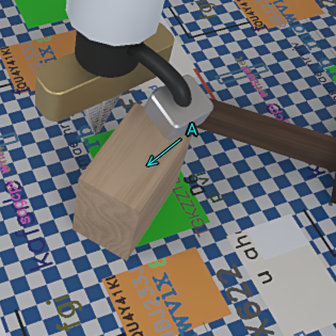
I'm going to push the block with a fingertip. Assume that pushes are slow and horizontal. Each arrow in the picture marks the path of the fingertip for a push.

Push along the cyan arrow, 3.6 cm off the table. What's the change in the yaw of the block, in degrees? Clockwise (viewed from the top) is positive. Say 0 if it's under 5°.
0
